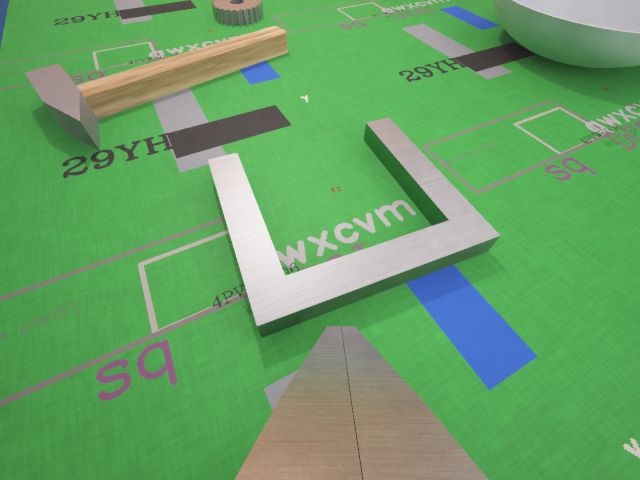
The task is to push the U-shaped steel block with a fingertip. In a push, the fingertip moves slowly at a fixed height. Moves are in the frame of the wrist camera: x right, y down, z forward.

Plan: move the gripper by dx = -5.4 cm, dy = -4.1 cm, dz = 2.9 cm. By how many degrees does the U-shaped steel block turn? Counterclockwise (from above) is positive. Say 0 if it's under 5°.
-29
